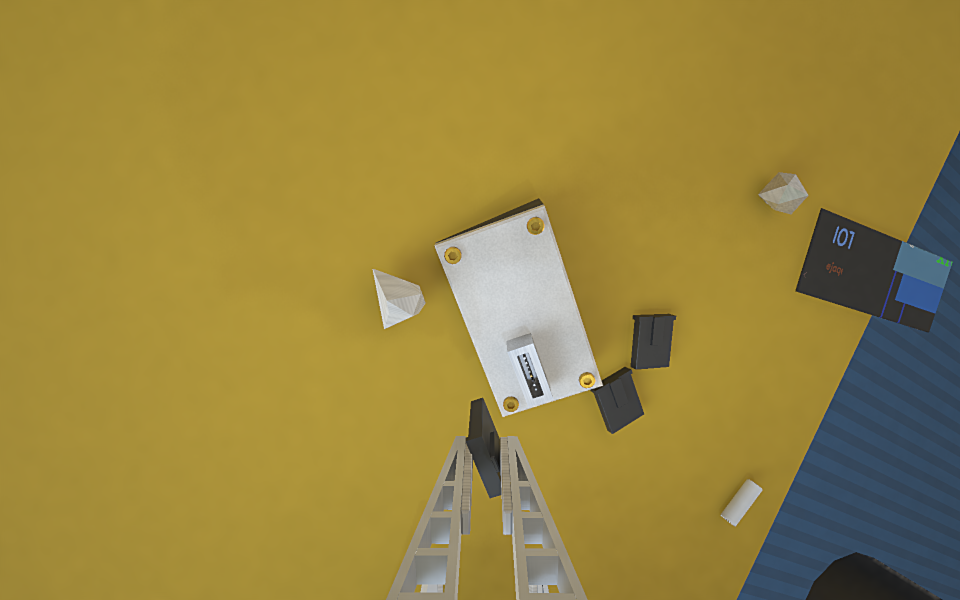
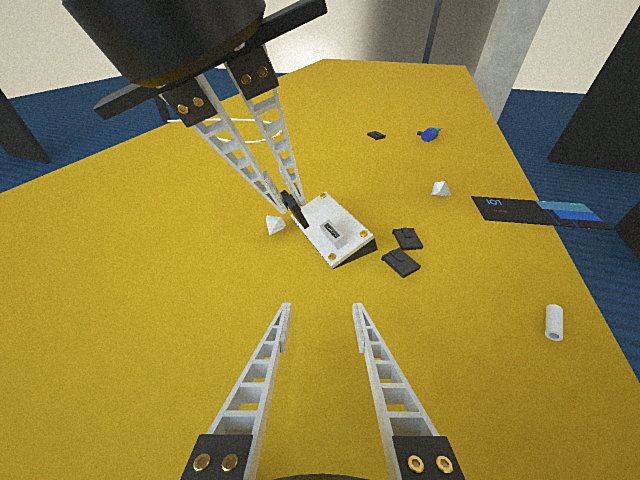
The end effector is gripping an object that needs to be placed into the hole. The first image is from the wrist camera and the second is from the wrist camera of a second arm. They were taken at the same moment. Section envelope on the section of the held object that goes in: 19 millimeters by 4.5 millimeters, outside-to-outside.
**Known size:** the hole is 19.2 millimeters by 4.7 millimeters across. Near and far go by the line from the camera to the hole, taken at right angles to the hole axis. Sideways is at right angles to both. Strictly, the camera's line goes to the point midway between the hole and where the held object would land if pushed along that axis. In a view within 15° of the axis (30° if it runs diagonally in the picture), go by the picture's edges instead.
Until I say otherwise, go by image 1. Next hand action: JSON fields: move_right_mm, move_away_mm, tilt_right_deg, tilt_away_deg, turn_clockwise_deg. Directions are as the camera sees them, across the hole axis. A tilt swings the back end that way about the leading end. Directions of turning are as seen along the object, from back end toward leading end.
{"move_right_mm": 17.2, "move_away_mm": -2.6, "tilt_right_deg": 0, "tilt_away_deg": 1, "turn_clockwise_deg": 0}
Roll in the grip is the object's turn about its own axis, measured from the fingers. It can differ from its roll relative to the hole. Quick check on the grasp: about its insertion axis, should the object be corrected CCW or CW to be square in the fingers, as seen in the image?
CW
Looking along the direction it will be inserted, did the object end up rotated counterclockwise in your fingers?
Yes
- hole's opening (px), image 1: (530, 375)
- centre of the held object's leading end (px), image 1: (486, 422)
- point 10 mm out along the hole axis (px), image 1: (532, 388)
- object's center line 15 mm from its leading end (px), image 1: (486, 448)
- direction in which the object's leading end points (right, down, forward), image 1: [0.02, -0.30, 0.95]
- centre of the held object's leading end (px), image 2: (301, 221)
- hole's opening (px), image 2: (331, 230)
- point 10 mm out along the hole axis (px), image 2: (328, 223)
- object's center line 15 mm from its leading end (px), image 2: (293, 207)
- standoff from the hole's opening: 27 mm
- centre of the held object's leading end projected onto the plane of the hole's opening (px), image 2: (313, 241)
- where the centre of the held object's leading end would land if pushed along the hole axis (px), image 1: (486, 385)
